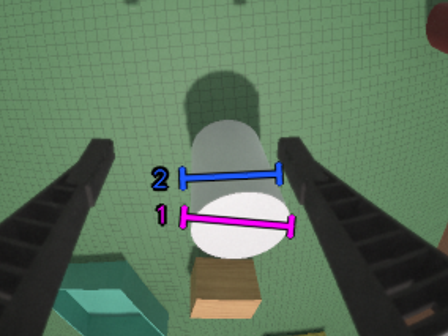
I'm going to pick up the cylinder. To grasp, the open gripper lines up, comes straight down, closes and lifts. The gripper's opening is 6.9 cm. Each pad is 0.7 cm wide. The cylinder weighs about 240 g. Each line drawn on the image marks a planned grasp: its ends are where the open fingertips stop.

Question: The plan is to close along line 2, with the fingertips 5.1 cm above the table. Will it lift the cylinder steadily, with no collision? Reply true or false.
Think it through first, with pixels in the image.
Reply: Open fingertips: (182, 178) and (279, 173)
Way in: clear.
The fingers overlap it by 4.7 cm from their tips.
Width at the pads: 5.8 cm
Once gripped, the pads press on it about 5° from head-on.
Weight: about 240 g
Center of mass: (232, 183), 0.7 cm horizontally from the middle of where it's gripped
The pads can hold that.
Answer: true
